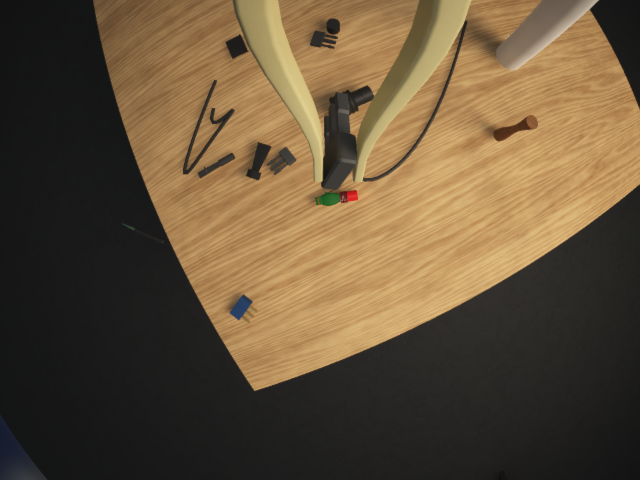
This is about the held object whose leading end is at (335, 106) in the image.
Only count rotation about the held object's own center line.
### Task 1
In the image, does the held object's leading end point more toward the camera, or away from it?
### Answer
away

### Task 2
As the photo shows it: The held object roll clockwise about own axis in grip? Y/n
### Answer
yes
